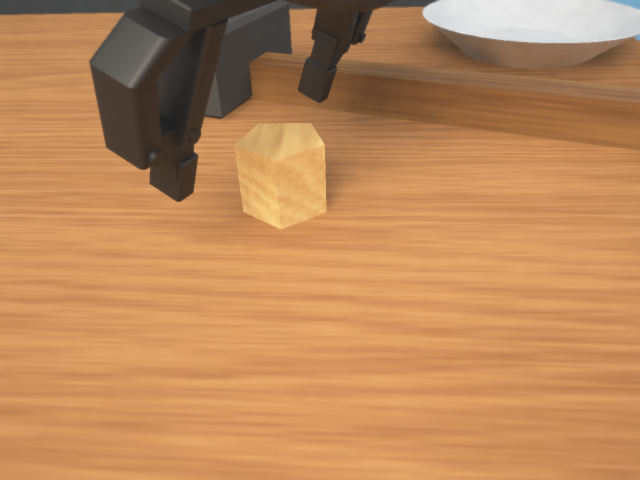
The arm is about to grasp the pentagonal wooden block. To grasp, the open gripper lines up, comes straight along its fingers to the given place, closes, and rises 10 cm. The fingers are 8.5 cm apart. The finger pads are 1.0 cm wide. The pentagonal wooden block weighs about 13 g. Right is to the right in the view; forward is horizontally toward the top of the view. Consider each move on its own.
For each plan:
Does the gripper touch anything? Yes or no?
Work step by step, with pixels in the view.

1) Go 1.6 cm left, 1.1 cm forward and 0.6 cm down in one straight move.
Path of the gripper's tip: (253, 133) to (220, 137)
Height above the table: 2.8 cm to 2.2 cm
Nothing is in the way.
Answer: No

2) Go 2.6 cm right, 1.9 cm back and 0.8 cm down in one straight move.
Path of the gripper's tip: (253, 133) to (320, 173)
Height above the table: 2.8 cm to 2.0 cm
Nothing is in the way.
Answer: No

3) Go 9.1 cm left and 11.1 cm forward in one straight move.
Path of the gripper's tip: (253, 133) to (115, 56)
Height above the table: 2.8 cm to 2.8 cm
After 6.3 cm, a finger hits the mallet at (226, 59).
Answer: Yes
